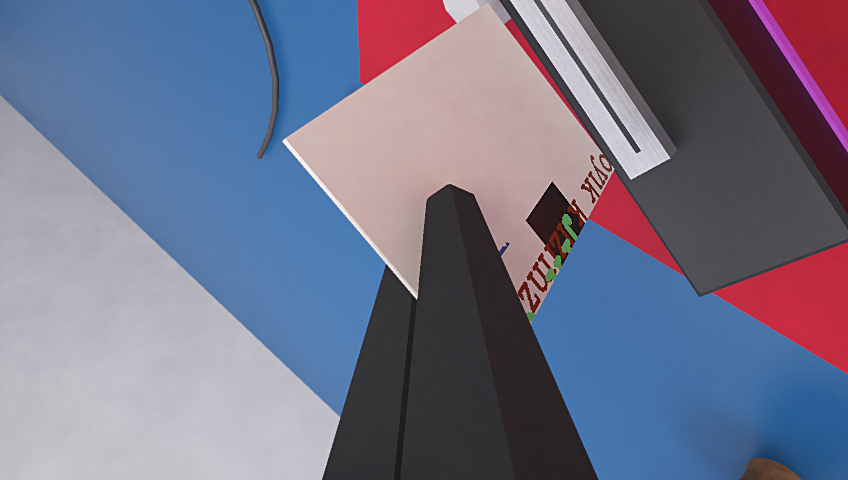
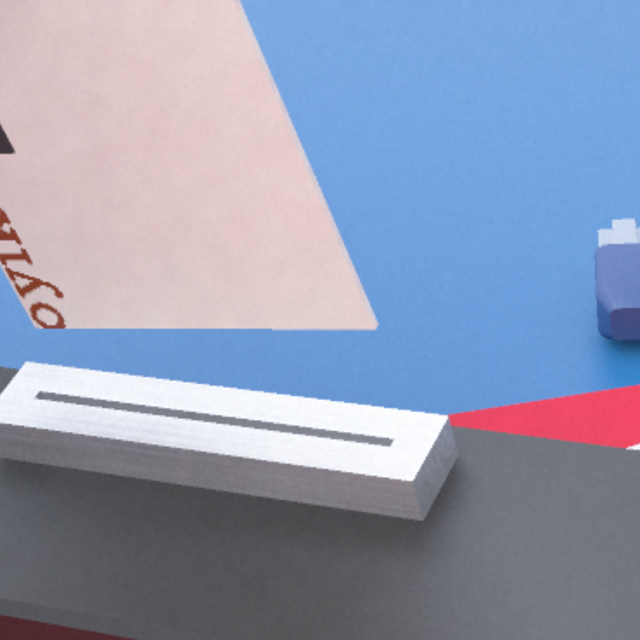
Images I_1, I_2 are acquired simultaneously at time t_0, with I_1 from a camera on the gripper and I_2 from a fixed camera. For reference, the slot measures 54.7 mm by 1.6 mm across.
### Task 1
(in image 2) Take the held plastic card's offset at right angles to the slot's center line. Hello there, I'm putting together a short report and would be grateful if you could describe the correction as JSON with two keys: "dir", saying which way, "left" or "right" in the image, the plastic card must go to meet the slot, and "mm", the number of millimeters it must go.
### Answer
{"dir": "left", "mm": 2.8}

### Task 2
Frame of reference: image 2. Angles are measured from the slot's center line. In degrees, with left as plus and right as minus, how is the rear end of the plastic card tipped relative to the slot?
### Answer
+6.7°

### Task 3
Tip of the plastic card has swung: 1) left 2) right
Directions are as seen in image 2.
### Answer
2

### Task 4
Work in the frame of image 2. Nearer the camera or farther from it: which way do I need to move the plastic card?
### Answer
Nearer the camera.

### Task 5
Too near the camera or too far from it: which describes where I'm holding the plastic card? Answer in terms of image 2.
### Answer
Too far from it.

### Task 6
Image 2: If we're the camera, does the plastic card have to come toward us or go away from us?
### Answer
toward us

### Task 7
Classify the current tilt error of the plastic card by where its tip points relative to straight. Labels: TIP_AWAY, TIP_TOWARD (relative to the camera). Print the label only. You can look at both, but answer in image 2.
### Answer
TIP_TOWARD

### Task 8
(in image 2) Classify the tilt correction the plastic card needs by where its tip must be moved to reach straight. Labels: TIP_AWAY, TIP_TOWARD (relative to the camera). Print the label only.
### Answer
TIP_AWAY
